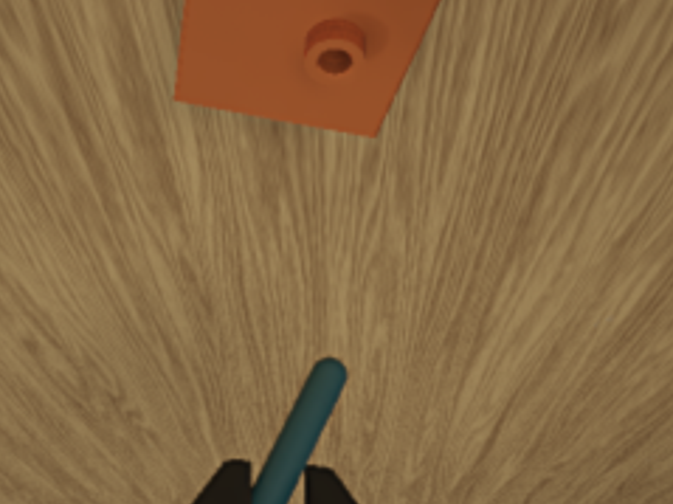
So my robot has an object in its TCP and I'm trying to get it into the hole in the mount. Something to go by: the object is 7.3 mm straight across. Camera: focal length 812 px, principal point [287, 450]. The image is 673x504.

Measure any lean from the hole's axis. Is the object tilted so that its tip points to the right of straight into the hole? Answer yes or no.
yes

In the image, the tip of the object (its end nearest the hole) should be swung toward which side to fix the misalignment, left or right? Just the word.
left

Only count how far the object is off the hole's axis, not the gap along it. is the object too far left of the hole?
no

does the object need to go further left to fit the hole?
yes

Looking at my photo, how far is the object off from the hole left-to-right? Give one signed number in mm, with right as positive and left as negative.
+2.4 mm

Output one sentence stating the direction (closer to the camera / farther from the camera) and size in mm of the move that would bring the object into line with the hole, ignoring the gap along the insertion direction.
Move it 1.5 mm farther from the camera.
